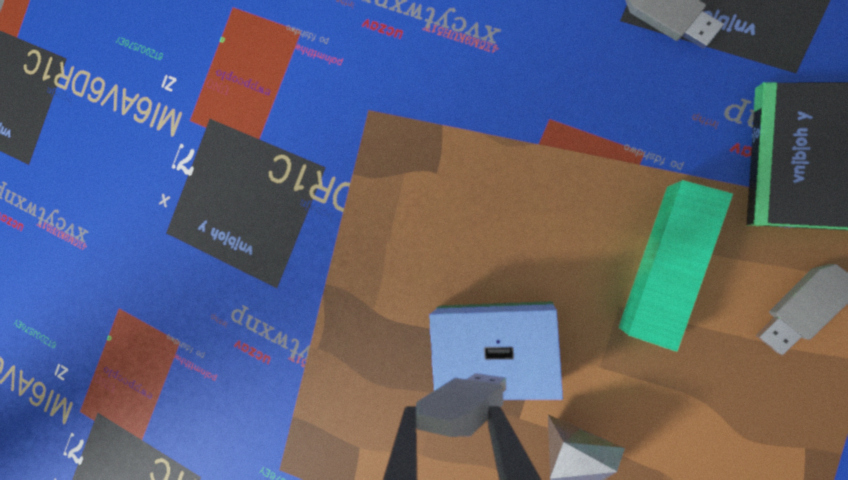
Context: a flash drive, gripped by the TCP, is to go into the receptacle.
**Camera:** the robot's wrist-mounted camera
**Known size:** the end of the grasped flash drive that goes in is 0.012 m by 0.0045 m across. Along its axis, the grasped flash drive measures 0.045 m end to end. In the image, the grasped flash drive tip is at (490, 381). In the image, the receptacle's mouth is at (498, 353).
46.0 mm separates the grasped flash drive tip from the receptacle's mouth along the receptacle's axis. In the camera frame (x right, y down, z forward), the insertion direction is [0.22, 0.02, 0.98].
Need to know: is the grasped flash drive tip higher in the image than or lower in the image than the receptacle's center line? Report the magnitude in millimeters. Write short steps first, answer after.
Leading end at (490, 381), receptacle at (498, 353)
Gap along the axis ≈ 46.0 mm
Pushed straight in, it lands at (496, 352)
Its miss has a component of 0.3 px up in the image
Scale that way ≈ 2.2 px/mm
Offset = 0.3 / 2.2 = 0.1 mm
=> higher, 0.1 mm
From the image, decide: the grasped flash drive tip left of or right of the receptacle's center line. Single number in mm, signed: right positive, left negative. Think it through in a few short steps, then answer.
Leading end at (490, 381), receptacle at (498, 353)
Gap along the axis ≈ 46.0 mm
Pushed straight in, it lands at (496, 352)
Its miss has a component of 2.8 px left
Scale that way ≈ 2.23 px/mm
Offset = 2.8 / 2.23 = 1.3 mm
=> -1.3
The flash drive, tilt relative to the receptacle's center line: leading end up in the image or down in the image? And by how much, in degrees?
up, 1°
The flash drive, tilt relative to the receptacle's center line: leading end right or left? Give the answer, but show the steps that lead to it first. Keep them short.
Leading end at (490, 381)
30 mm back along its center line: (456, 407)
If it were straight, that would be at (485, 409)
The difference has a component of 29.2 px left
At about 3.37 px/mm, that's 29.2 / 3.37 = 8.7 mm
Its tail end leans asin(8.7 / 30) = 17° that way, so its leading end points right
=> right
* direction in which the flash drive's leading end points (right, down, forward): [0.49, 0.00, 0.87]
